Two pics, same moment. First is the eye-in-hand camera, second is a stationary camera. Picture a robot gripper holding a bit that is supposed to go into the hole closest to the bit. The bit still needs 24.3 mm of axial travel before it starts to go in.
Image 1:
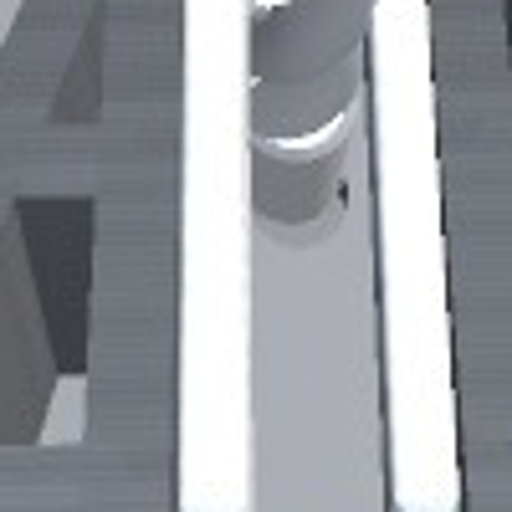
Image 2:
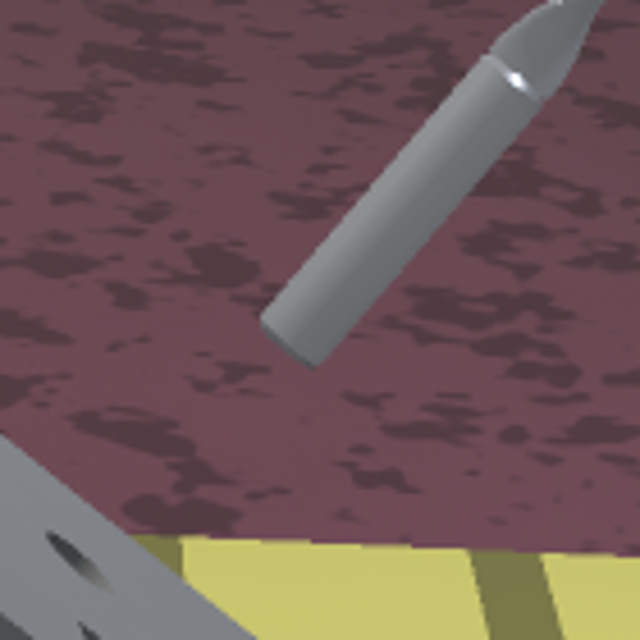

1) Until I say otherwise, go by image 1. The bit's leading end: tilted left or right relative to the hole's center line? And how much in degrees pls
Left, 2 degrees

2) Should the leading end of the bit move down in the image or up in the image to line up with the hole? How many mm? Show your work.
Leading end at [291, 175], hole at [298, 197]
Gap along the axis ≈ 24.3 mm
Pushed straight in, it lands at [301, 225]
Its miss has a component of 28.2 px down in the image
Scale that way ≈ 13.7 px/mm
Offset = 28.2 / 13.7 = 2.1 mm
Final answer: Up, 2.1 mm
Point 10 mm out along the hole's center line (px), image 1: [294, 176]
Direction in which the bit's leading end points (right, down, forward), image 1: [-0.02, 0.32, 0.95]
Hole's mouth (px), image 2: [80, 562]
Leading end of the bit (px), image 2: [284, 347]
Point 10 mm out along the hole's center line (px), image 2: [161, 474]
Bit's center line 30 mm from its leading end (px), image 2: [527, 63]
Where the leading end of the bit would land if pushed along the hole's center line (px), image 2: [86, 562]

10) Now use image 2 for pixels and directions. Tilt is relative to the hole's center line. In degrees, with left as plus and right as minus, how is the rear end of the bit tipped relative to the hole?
+2°

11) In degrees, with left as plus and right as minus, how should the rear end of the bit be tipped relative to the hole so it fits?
-2°
